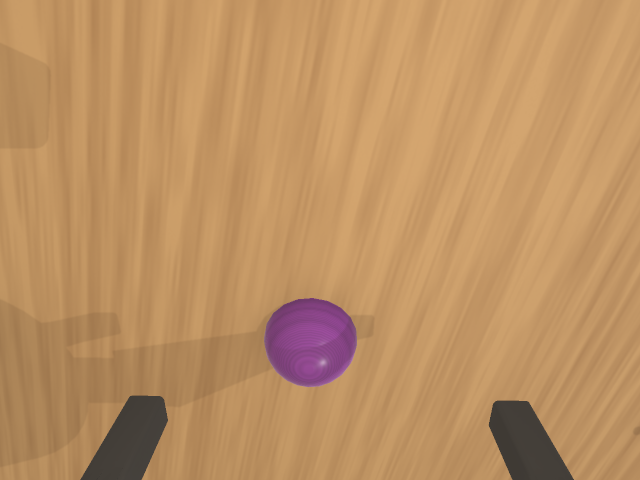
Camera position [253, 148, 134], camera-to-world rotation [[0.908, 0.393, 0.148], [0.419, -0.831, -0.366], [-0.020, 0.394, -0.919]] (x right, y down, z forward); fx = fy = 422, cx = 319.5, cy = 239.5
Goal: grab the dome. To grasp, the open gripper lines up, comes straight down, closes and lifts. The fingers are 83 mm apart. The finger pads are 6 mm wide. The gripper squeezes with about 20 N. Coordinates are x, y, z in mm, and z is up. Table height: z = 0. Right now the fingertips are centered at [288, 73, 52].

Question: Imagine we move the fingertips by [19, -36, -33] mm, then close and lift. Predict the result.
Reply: The fingers miss it, and close on air.

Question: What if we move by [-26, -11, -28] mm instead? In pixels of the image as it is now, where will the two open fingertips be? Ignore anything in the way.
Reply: [110, 339] and [369, 342]
